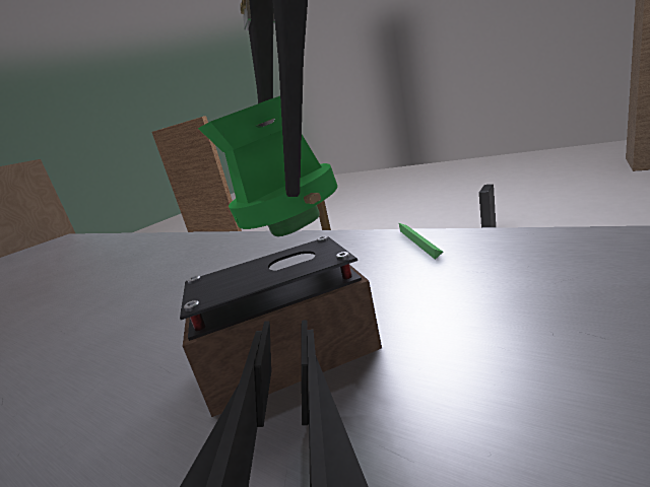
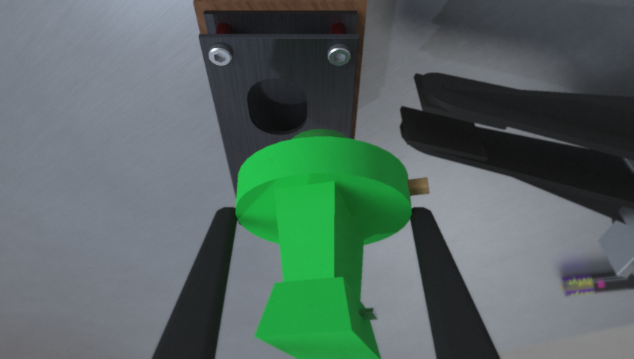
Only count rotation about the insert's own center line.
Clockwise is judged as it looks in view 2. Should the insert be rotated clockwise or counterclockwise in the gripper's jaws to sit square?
Clockwise
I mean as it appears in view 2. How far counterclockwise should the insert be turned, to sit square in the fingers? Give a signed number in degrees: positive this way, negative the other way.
-15
